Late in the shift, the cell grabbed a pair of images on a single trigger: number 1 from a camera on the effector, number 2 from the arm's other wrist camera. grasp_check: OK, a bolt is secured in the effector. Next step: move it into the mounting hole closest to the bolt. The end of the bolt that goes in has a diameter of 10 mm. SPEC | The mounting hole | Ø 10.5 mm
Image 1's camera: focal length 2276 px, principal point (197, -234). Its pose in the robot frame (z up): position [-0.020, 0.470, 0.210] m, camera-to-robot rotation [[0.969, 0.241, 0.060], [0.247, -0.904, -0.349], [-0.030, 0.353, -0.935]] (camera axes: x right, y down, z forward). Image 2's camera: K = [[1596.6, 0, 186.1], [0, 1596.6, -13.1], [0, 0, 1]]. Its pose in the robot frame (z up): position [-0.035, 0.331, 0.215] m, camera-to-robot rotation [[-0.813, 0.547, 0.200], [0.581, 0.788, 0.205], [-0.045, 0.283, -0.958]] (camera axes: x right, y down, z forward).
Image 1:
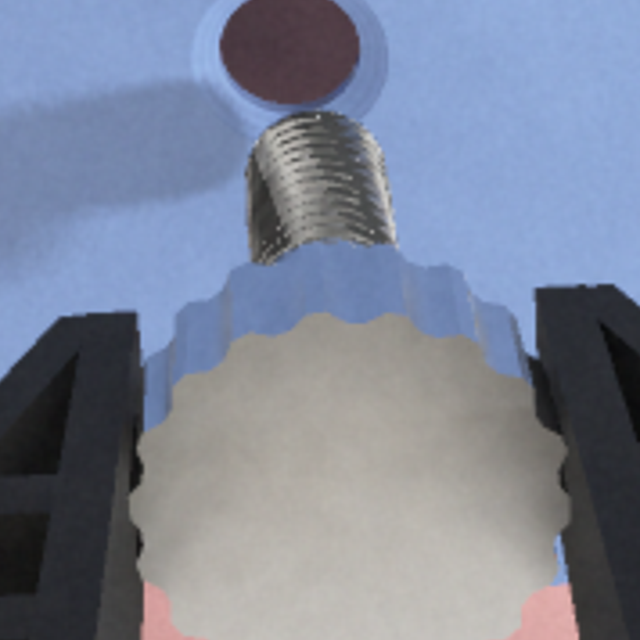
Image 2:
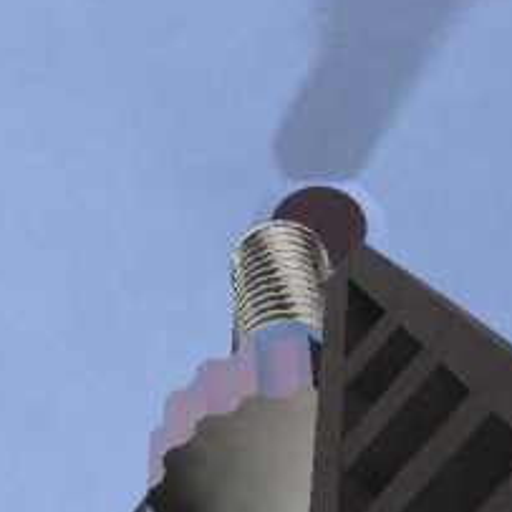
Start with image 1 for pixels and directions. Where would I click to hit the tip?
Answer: (315, 169)
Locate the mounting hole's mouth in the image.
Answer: (289, 60)
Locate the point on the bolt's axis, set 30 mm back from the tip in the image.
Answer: (339, 409)
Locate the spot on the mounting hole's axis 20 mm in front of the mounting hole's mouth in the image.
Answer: (292, 206)
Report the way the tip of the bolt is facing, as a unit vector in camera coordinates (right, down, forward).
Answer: [0.00, -0.29, 0.96]
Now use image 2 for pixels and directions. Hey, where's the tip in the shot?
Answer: (279, 261)
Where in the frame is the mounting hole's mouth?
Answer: (319, 237)
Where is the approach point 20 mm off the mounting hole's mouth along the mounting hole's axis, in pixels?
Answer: (326, 330)
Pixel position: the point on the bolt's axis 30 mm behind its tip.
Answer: (294, 445)
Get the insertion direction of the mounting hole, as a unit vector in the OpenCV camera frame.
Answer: [0.05, -0.28, 0.96]
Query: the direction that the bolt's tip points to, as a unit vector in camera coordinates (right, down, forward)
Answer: [0.01, -0.34, 0.94]
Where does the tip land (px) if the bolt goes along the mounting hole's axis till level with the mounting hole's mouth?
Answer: (278, 225)
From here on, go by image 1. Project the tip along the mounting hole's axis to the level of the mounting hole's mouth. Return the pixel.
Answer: (313, 109)
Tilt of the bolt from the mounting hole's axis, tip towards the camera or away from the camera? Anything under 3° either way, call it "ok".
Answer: Away
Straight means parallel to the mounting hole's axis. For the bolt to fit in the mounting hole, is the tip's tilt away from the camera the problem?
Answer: Yes
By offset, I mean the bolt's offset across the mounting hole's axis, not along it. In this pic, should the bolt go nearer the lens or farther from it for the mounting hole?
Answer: Nearer
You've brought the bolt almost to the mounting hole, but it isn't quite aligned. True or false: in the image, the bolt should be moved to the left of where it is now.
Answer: True
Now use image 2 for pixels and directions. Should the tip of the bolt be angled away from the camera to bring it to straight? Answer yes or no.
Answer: yes
